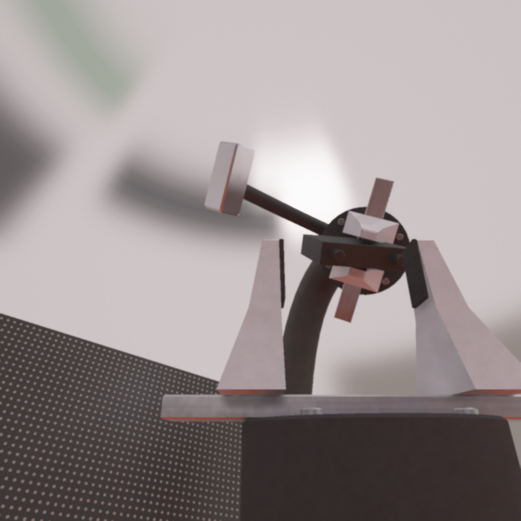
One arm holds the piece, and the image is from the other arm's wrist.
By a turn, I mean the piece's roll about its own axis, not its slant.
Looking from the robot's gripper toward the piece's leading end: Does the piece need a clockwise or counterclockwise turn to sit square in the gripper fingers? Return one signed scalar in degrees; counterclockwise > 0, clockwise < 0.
9
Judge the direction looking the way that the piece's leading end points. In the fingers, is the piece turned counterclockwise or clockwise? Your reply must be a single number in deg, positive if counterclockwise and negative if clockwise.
-9
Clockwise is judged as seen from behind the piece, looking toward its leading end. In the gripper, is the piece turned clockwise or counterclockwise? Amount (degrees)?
9° clockwise
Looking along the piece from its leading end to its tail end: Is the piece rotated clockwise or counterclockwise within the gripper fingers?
counterclockwise
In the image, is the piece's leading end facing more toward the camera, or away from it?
toward
